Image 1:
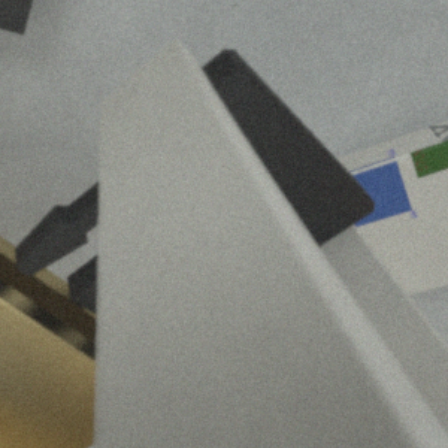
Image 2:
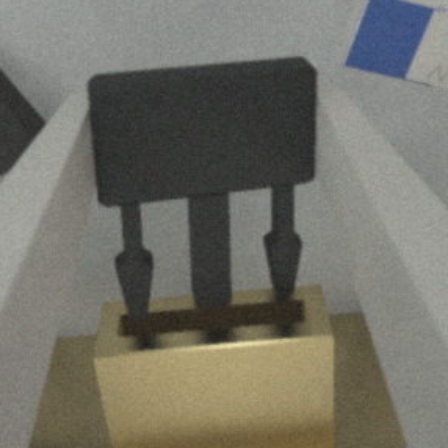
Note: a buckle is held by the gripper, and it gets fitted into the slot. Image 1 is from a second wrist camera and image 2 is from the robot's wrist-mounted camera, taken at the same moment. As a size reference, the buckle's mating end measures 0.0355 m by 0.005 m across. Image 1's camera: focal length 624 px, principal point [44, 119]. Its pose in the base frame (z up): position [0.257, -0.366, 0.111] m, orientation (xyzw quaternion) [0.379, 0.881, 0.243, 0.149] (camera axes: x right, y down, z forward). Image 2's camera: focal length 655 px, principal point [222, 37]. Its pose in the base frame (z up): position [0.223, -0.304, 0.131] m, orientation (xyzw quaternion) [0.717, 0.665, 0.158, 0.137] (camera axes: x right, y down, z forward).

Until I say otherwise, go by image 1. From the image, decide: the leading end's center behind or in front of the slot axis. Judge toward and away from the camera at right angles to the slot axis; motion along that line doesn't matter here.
Behind
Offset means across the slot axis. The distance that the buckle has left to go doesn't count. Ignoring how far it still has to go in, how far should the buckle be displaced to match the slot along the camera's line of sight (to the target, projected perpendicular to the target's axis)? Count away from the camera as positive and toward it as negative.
-2.6 mm
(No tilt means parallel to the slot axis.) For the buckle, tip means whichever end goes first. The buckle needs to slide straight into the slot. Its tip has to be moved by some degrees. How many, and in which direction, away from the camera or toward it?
7 degrees, away from the camera.
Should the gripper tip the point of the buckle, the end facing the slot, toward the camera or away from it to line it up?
Away from it
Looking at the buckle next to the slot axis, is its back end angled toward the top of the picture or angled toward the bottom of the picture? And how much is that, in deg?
Up, 2 deg
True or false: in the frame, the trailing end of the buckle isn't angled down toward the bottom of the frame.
True
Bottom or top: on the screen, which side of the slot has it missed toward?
top
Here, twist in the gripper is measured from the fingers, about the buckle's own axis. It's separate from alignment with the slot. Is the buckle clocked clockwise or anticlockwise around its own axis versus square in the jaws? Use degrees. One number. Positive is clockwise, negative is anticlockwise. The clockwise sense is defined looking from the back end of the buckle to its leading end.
-8
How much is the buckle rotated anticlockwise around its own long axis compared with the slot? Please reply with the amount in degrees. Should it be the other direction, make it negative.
+8
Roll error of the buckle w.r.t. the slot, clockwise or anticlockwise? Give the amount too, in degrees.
Anticlockwise, 8 deg
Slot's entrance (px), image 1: [74, 316]
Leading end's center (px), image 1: [80, 297]
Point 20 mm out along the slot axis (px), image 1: [162, 259]
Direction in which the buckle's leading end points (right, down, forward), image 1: [-0.71, 0.62, 0.33]
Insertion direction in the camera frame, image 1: [-0.67, 0.60, 0.45]
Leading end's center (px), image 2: [211, 299]
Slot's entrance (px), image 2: [212, 317]
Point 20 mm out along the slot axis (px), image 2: [204, 235]
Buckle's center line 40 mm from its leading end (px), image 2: [204, 110]
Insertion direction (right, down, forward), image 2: [0.07, 0.91, 0.41]
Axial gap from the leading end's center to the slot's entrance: 1.4 mm
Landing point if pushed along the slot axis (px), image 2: [212, 304]
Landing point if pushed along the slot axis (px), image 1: [75, 301]
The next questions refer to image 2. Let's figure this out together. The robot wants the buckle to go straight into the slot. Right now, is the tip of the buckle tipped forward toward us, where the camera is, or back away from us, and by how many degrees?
Forward toward us, 6 degrees.
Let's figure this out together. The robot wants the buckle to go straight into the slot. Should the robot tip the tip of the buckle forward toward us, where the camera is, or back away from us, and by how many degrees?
Back away from us, 6 degrees.
